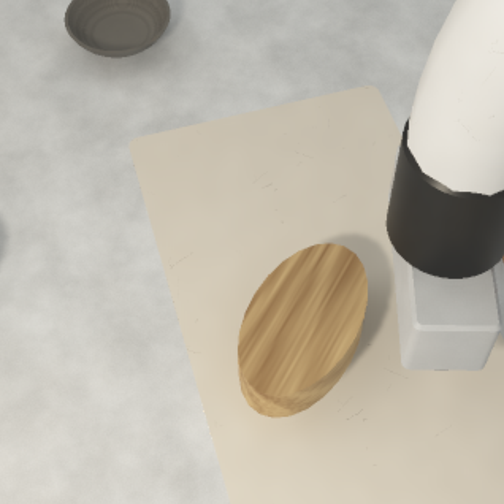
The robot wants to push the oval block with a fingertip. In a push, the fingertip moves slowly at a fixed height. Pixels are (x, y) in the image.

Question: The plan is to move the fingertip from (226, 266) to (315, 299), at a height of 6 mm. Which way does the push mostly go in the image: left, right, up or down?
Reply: right

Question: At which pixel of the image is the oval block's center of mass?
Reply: (303, 328)

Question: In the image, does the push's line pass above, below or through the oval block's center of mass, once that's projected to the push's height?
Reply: Above it

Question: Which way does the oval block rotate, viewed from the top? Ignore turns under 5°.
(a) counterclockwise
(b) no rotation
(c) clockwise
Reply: c
